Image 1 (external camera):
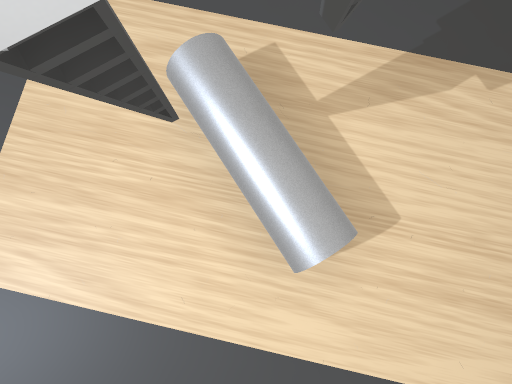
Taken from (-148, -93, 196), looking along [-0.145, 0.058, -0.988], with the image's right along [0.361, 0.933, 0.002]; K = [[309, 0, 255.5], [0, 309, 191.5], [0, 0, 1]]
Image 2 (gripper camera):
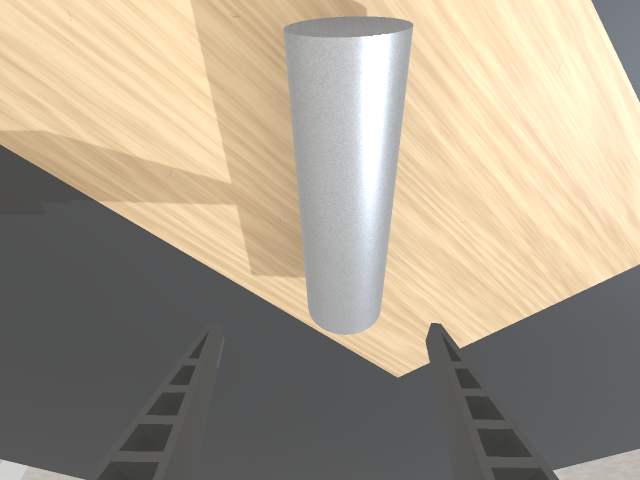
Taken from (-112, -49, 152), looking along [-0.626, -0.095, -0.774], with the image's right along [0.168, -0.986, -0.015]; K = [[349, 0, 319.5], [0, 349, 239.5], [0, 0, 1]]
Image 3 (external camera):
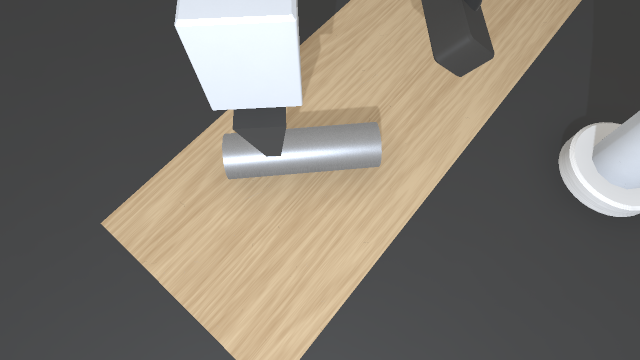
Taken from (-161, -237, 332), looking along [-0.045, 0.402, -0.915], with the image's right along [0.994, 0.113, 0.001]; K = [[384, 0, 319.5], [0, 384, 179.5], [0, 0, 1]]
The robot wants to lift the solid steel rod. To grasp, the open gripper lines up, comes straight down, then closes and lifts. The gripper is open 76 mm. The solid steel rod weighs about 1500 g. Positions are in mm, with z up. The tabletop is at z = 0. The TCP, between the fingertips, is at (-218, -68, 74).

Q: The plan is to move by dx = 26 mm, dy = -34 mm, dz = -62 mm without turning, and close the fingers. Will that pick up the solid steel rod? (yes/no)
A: no

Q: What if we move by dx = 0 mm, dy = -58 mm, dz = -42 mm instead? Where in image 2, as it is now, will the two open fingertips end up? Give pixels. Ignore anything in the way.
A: (365, 271) and (525, 272)

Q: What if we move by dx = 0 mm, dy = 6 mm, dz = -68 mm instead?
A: (241, 219) and (387, 220)

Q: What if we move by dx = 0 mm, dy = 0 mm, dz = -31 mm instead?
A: (238, 272) and (412, 273)

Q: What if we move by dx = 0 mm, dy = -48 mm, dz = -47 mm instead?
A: (344, 260) and (501, 261)

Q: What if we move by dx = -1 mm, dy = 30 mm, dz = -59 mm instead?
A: (188, 225) and (341, 226)

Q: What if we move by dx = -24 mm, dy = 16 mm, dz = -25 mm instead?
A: (199, 312) and (364, 314)

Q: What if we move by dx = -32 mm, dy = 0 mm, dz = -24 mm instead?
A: (234, 328) and (392, 330)
